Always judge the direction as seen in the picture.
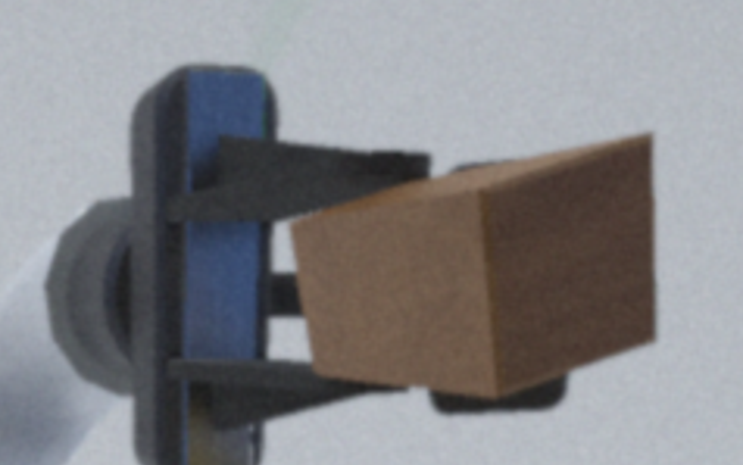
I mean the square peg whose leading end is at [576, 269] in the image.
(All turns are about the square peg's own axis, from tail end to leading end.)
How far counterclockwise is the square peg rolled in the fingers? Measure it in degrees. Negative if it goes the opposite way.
16
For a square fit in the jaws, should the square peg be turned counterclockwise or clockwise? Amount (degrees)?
Clockwise, 16 deg
